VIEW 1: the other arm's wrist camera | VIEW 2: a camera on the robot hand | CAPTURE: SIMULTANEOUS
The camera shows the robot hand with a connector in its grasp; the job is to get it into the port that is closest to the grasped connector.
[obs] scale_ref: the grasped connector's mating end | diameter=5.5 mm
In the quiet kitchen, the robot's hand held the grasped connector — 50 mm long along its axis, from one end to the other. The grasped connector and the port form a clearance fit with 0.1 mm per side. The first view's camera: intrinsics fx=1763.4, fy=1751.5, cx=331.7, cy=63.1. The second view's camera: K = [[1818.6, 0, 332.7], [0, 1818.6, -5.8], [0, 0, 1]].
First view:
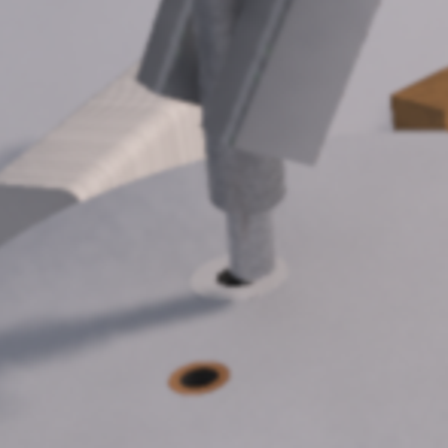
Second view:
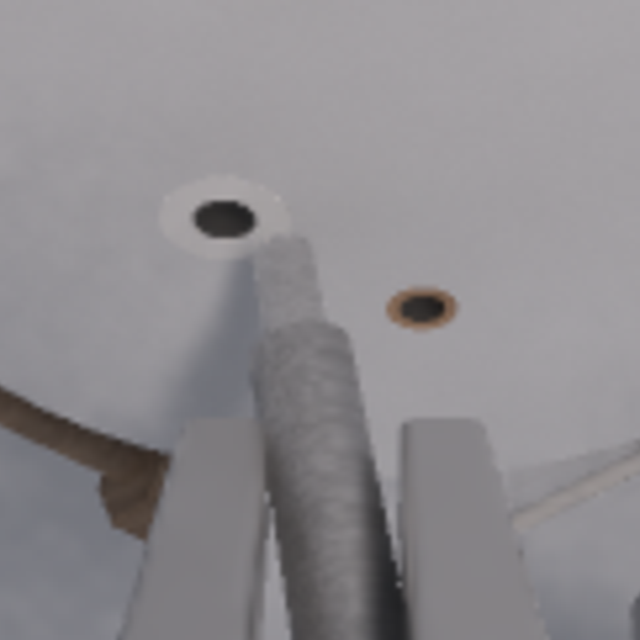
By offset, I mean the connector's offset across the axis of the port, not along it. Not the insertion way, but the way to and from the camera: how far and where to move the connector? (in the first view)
4.8 mm farther from the camera

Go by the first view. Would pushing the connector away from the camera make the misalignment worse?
No

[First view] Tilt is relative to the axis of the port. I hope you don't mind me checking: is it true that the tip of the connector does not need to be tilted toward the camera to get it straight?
No

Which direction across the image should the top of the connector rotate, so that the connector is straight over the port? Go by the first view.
Left

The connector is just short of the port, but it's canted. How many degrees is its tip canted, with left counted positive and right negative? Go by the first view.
+3°

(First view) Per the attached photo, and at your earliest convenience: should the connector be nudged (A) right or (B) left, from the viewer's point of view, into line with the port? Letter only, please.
B

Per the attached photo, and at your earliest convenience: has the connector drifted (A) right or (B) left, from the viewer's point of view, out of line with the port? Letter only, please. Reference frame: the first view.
A

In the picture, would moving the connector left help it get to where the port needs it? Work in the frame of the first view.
Yes
